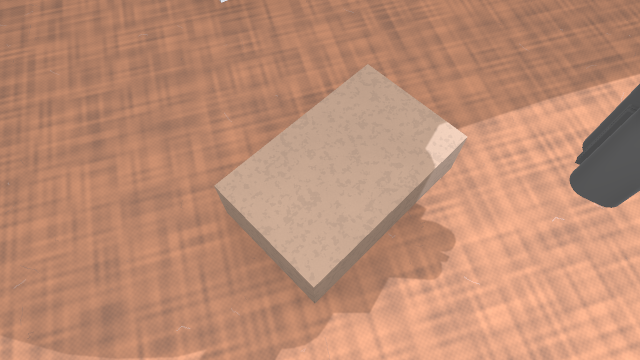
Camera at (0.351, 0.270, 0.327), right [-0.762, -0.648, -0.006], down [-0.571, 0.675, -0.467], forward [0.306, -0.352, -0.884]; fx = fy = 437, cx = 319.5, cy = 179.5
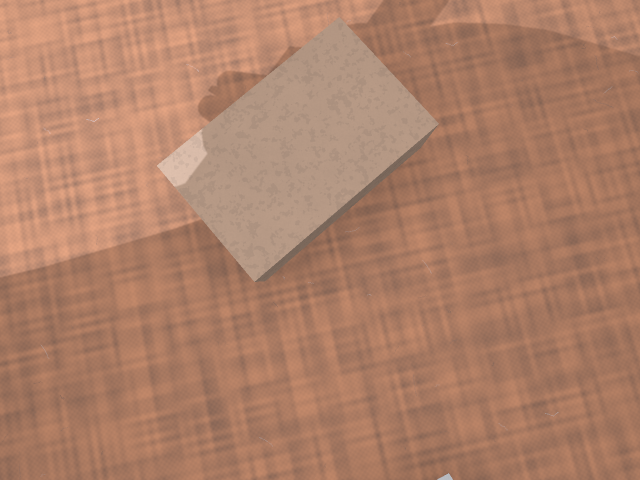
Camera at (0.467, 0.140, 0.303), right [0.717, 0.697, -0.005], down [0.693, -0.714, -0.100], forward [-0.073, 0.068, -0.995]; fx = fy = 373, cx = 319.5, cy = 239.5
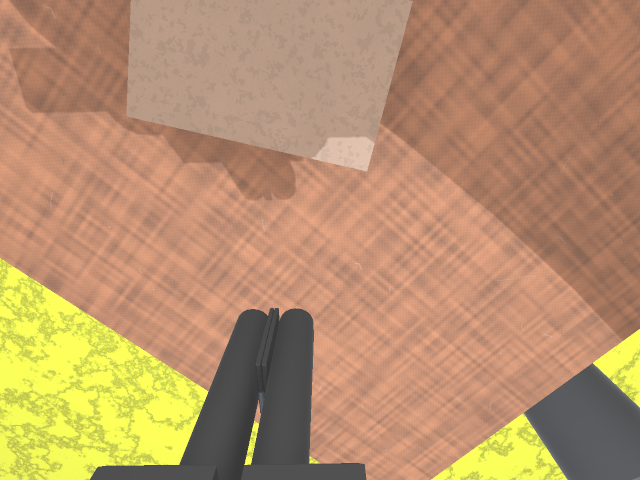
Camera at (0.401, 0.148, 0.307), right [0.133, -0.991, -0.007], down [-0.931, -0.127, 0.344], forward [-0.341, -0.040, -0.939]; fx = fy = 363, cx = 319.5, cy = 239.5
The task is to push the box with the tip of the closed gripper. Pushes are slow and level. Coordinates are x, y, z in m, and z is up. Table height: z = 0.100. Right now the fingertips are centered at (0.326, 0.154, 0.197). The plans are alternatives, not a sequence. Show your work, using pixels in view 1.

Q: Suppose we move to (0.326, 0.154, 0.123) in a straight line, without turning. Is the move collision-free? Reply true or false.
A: Path of the gripper's tip: (601, 171) to (516, 244)
Height above the table: 0.097 m to 0.023 m
Nothing is in the way.
Answer: true

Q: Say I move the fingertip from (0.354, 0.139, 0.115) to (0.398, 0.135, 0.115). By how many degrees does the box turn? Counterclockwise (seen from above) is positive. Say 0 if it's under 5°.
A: Center of mass: (343, 175)
Path: (476, 196) to (413, 145)
Looking along the push, its line passes 0.044 m right of the center of mass.
Pushing on the right turns it counterclockwise.
Answer: 20

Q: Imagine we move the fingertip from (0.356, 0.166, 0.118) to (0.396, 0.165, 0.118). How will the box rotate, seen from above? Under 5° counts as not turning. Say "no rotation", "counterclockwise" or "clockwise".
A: Center of mass: (343, 175)
Path: (448, 227) to (384, 180)
Looking along the push, its line passes 0.012 m right of the center of mass.
Pushing on the right turns it counterclockwise.
Answer: counterclockwise
